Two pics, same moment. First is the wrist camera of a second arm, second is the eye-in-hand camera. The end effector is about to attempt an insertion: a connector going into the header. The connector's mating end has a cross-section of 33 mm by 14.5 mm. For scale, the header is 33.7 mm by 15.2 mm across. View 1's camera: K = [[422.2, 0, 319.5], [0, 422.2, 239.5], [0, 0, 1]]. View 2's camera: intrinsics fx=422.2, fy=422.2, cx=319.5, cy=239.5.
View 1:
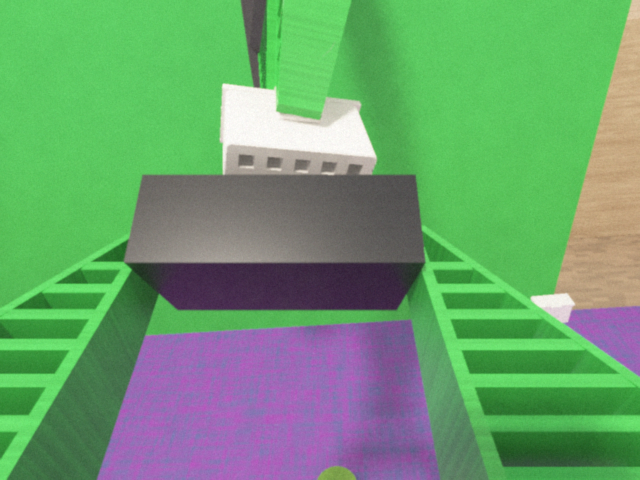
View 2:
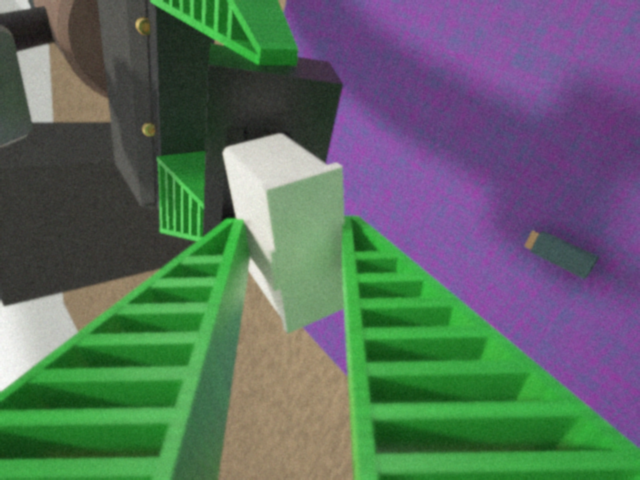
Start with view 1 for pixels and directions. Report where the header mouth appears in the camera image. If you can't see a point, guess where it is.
(306, 207)

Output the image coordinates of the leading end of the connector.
(299, 176)

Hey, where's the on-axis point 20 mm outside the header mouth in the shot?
(307, 131)

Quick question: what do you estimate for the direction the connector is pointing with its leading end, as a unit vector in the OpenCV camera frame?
[0.15, 0.72, -0.68]

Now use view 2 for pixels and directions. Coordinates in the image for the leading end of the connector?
(264, 206)

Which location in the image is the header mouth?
(254, 191)

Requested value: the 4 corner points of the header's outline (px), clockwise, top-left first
(227, 125), (293, 132), (275, 244), (220, 242)

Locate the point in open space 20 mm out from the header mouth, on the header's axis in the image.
(258, 239)

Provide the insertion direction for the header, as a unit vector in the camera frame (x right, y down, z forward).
[-0.17, -0.61, 0.77]

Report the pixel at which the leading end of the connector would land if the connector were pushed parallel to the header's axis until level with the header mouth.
(262, 186)

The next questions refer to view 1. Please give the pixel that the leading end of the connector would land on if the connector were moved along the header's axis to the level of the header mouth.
(298, 211)

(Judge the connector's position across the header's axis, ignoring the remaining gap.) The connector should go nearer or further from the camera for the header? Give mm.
Nearer, 2.0 mm.

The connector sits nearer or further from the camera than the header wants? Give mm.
Further, 2.0 mm.

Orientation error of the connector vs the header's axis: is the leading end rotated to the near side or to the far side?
Near side

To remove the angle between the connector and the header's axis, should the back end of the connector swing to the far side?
No

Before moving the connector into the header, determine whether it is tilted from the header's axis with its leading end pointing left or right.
Right

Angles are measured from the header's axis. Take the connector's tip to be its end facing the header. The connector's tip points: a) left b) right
b

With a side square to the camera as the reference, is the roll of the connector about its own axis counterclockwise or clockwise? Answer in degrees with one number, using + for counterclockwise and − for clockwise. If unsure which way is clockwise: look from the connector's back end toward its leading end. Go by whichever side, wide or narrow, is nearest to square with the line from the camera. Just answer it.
18

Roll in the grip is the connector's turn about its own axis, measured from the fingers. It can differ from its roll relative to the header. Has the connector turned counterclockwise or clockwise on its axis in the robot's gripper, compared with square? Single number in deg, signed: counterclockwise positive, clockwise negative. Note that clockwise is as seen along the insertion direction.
2

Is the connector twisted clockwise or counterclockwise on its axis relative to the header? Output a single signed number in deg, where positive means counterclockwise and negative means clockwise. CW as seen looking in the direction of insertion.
13

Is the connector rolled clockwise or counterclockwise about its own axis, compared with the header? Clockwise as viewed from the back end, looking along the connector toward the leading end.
Counterclockwise

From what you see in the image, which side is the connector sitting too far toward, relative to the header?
The left

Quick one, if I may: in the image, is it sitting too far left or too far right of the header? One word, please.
left
